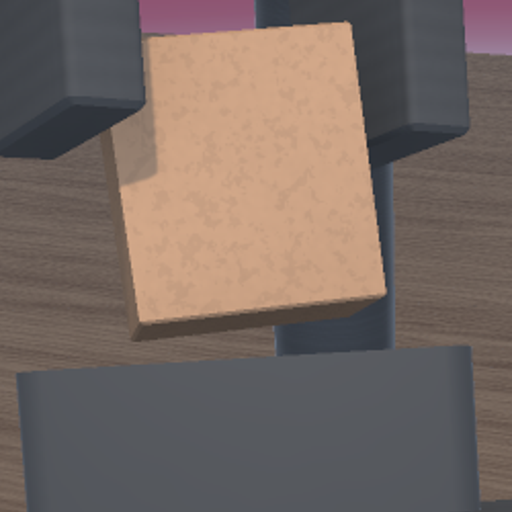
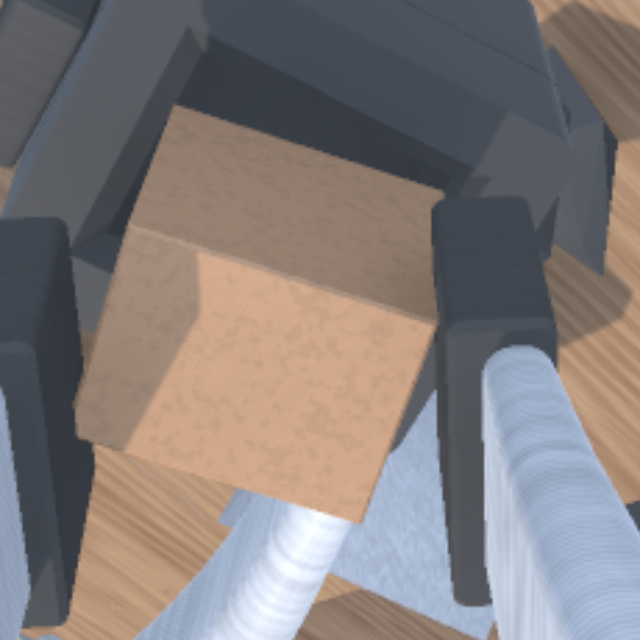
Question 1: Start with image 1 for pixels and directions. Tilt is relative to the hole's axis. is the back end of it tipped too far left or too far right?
left
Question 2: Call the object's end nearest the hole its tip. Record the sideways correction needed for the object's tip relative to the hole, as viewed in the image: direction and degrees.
Left, 4°
